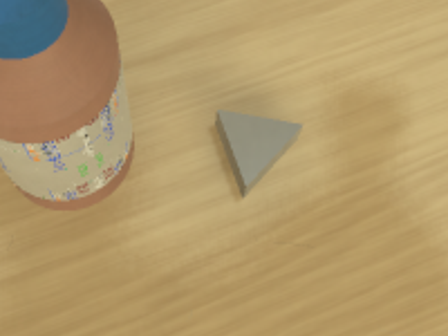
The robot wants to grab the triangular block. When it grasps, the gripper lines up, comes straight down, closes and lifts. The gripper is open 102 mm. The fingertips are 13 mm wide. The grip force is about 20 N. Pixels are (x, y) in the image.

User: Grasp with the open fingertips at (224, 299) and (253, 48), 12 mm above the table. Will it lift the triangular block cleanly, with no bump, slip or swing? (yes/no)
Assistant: yes
